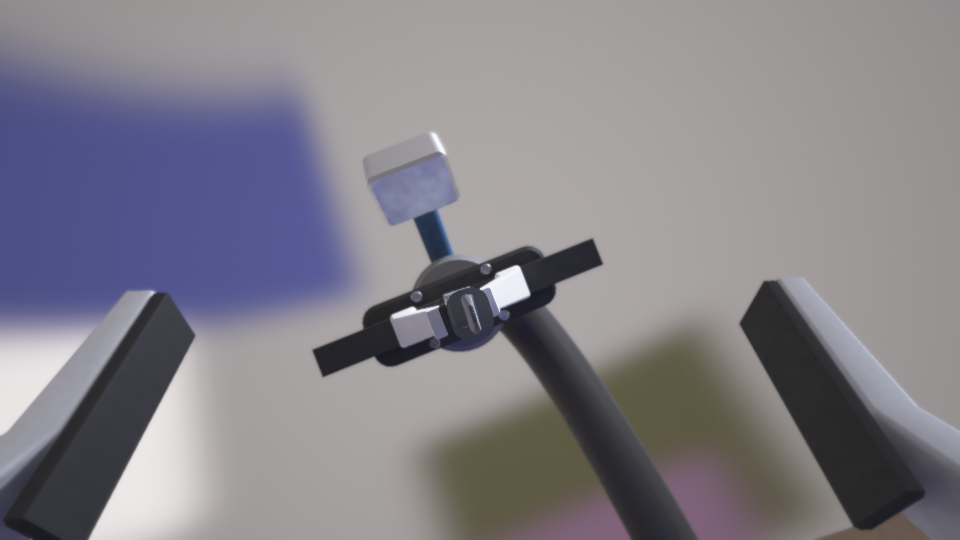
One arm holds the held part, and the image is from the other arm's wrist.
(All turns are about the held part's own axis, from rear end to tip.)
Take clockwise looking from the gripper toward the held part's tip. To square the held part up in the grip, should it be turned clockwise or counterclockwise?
clockwise

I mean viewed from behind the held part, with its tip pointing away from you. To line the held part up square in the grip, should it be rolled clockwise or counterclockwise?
clockwise
